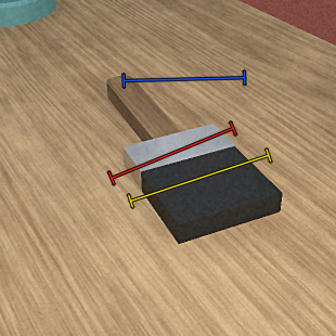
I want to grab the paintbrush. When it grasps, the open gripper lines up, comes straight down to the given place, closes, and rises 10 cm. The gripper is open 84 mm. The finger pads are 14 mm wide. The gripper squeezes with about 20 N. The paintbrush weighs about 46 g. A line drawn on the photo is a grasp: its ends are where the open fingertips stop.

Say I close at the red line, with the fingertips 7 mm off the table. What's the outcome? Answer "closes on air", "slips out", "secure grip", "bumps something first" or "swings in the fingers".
secure grip
